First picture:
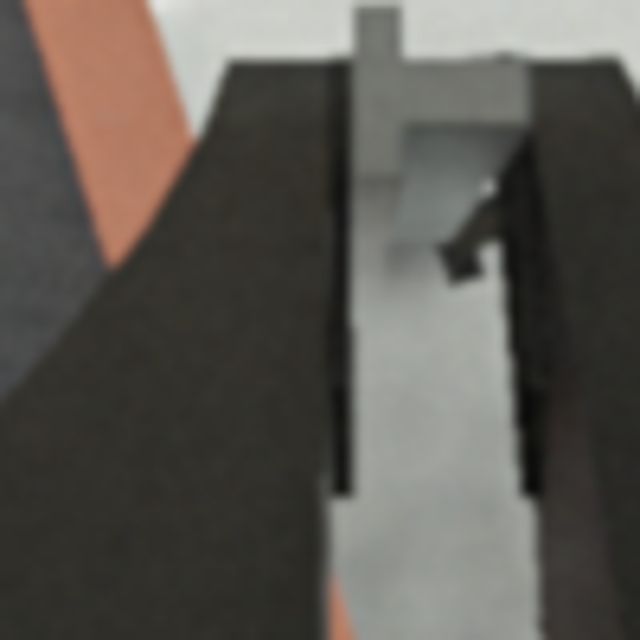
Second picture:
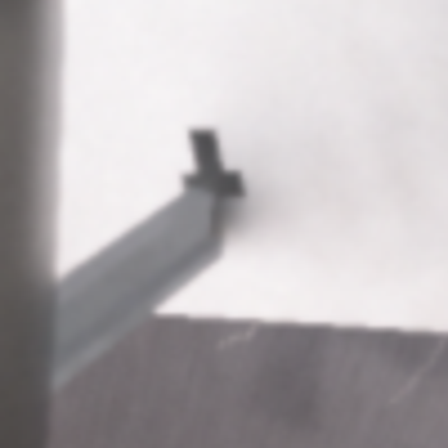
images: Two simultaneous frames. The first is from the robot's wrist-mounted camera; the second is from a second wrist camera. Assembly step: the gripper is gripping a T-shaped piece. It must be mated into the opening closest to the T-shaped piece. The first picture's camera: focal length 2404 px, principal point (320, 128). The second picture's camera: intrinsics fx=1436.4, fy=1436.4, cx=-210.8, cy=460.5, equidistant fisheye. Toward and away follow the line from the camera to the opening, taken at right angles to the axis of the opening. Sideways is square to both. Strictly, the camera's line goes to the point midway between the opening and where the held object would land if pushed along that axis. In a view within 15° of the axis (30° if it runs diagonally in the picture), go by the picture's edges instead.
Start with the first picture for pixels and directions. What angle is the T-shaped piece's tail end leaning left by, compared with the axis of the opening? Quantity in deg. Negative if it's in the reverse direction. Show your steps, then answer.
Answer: Leading end at (399, 223)
50 mm back along its center line: (419, 162)
If it were straight, that would be at (419, 162)
The difference has a component of 0.0 px right
At about 19.22 px/mm, that's 0.0 / 19.22 = 0.0 mm
Its tail end leans asin(0.0 / 50) = 0° that way
=> 0

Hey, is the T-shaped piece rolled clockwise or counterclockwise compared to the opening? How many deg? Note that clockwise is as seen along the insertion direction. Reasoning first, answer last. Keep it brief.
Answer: Across its leading end, its midline runs from (351, 224) to (447, 223)
Matched to the opening, that would run from (353, 238) to (445, 208)
So it's rolled about 18° clockwise
=> 18° clockwise
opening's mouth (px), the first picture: (483, 221)
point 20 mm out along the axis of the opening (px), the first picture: (500, 201)
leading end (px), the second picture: (199, 218)
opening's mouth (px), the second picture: (208, 162)
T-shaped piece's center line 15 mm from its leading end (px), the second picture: (129, 269)
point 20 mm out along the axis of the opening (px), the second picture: (112, 227)
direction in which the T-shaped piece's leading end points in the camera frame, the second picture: [0.68, -0.47, 0.57]
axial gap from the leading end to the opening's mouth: 1.4 mm
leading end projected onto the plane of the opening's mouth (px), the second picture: (205, 214)
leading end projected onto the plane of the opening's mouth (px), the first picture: (399, 225)
